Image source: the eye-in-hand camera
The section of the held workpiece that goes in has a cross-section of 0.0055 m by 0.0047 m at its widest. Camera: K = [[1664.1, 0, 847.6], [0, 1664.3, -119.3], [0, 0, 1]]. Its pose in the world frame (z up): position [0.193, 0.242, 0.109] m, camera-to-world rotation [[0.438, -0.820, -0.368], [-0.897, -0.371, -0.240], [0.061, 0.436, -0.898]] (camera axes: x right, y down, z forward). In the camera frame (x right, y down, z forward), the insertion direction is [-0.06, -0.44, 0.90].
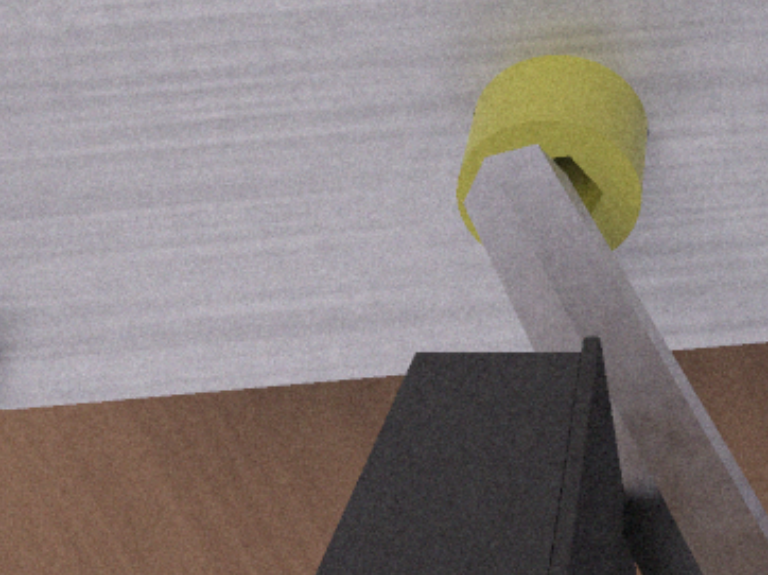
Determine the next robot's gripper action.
Swing the held workpiece's back end 21.9° to the left and 6.7° further from the camera, pivoting on its tip. Twist it 3.5° anticlockwise, as seen from its back end. Move the held workpiece 1.9 mm to the right and 3.5 mm further from the camera. Then slide it straight in.
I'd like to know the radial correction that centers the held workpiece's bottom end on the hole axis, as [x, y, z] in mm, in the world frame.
[-3.0, -2.7, 0.0]
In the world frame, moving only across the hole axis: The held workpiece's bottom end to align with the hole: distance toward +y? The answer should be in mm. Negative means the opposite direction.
-2.7
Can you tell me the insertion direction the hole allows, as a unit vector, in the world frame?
[0.00, 0.00, -1.00]
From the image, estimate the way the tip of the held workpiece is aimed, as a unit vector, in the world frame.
[-0.19, 0.34, -0.92]
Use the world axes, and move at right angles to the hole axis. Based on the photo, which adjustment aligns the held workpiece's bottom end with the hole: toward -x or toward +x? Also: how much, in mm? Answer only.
3.0 mm -x
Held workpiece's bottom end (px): x=513, y=185
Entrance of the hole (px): x=549, y=197
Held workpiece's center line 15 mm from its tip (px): x=608, y=362
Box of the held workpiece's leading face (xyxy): [464, 142, 562, 228]
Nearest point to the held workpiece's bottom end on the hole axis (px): x=541, y=245
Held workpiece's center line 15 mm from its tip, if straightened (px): x=472, y=392
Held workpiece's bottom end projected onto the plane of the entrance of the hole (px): x=523, y=139
